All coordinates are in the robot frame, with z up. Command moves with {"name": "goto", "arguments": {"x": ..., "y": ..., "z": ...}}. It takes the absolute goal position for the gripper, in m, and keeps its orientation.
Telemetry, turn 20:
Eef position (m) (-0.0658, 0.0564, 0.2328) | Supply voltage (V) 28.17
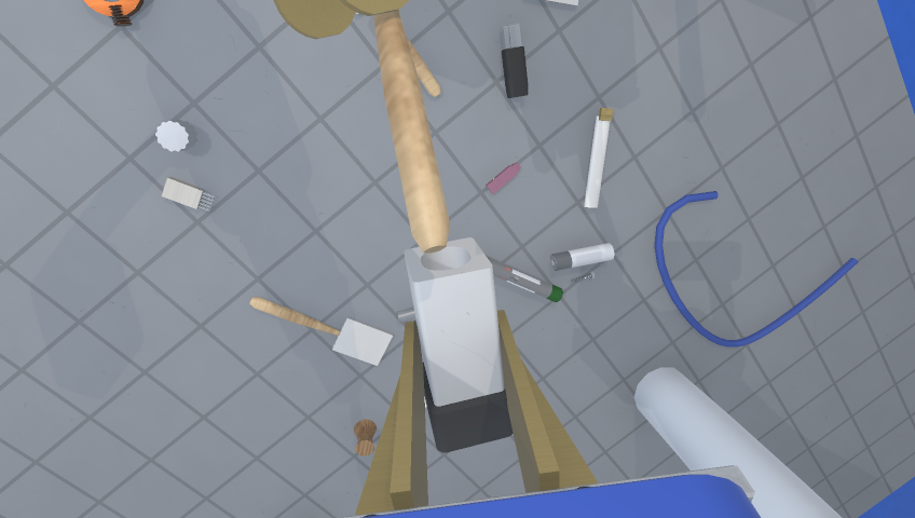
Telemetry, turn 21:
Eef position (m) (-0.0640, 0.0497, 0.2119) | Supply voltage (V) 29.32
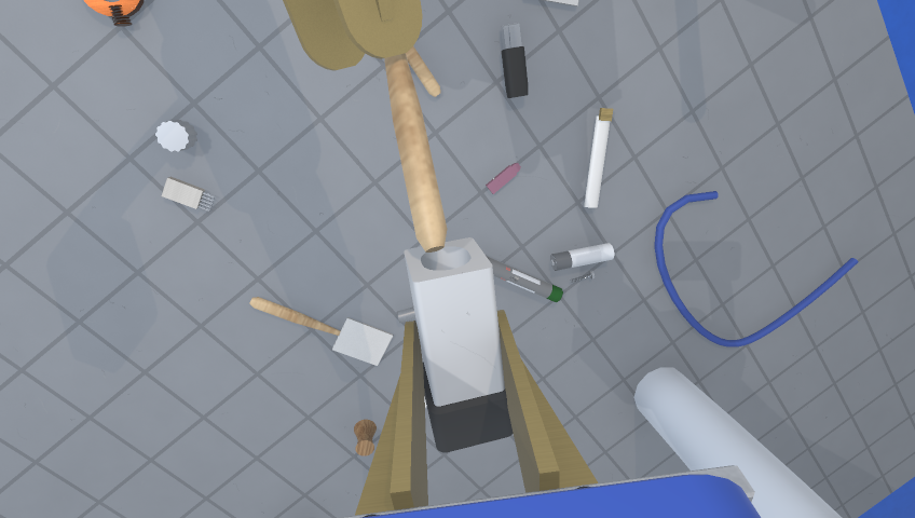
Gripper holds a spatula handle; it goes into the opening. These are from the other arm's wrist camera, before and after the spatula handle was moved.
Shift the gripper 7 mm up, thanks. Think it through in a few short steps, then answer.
Now at (-0.0640, 0.0497, 0.2119)
Move by (0.0000, 0.0000, 0.0070)
x: -0.0640 + 0.0000 = -0.0640
y: 0.0497 + 0.0000 = 0.0497
z: 0.2119 + 0.0070 = 0.2189
Answer: {"name": "goto", "arguments": {"x": -0.0640, "y": 0.0497, "z": 0.2189}}

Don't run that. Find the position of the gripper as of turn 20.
(-0.0658, 0.0564, 0.2328)
